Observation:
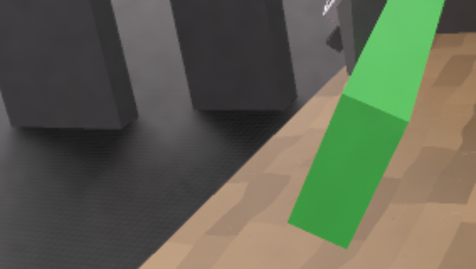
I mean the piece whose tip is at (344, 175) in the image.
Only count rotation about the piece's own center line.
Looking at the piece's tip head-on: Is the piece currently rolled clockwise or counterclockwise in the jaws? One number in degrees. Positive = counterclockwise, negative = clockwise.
14

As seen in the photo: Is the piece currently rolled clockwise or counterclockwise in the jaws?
counterclockwise

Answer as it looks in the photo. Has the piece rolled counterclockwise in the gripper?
yes

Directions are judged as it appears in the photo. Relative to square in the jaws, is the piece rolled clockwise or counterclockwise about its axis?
counterclockwise
